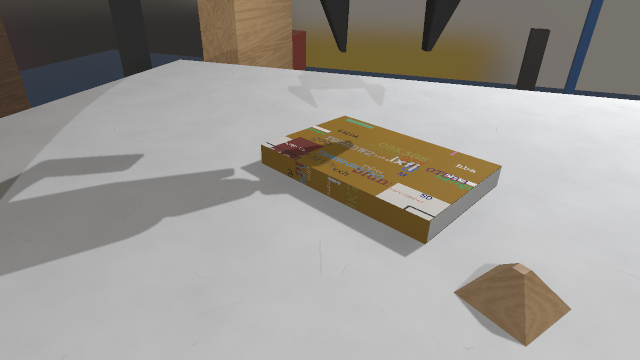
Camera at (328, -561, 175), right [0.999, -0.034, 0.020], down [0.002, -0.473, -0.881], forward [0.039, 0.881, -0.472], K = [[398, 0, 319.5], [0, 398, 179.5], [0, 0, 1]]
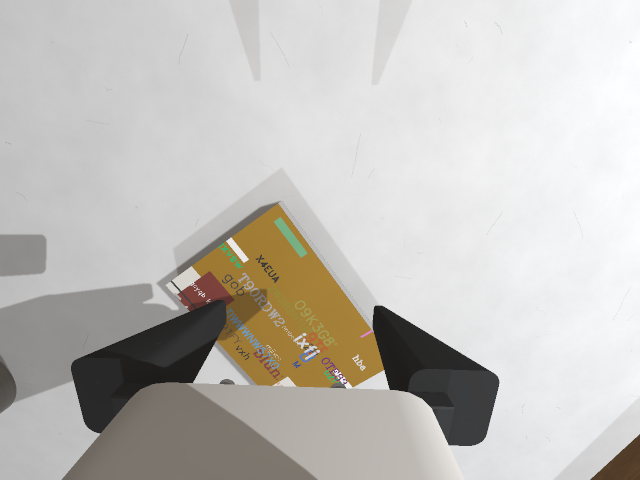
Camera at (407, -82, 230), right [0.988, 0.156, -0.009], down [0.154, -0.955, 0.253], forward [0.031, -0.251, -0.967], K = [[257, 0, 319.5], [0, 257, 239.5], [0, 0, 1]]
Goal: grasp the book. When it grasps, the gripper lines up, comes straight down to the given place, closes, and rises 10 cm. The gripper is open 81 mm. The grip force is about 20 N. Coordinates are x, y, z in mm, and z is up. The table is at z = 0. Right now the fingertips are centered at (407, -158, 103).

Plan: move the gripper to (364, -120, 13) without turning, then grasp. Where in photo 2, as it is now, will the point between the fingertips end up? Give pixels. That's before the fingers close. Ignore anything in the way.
(264, 210)

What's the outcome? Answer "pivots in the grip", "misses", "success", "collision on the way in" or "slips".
slips

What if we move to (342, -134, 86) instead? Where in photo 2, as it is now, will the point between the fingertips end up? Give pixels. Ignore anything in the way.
(197, 246)

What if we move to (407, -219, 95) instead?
(287, 390)

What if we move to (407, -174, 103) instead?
(295, 338)

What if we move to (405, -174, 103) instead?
(291, 337)
